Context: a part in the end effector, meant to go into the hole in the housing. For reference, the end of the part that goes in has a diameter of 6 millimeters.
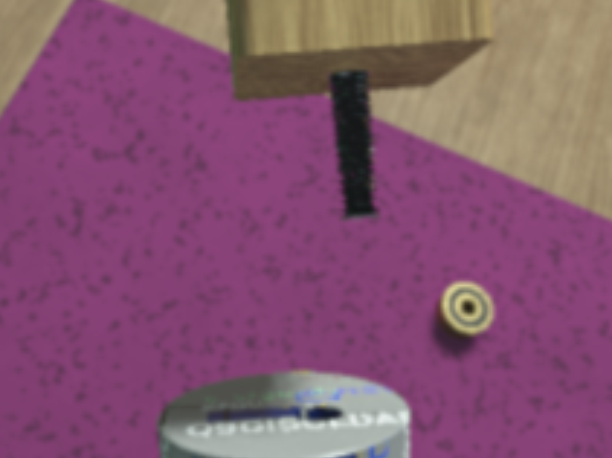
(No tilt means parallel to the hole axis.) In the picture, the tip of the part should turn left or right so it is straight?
left
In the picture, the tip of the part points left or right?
right
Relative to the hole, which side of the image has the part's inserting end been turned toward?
Right
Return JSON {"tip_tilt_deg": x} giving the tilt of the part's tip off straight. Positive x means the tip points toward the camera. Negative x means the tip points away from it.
{"tip_tilt_deg": 7}
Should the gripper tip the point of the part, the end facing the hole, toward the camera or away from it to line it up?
Away from it
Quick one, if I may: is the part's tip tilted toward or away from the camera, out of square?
Toward
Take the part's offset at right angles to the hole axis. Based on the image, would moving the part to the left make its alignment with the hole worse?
No
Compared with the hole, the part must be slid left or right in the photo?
Left
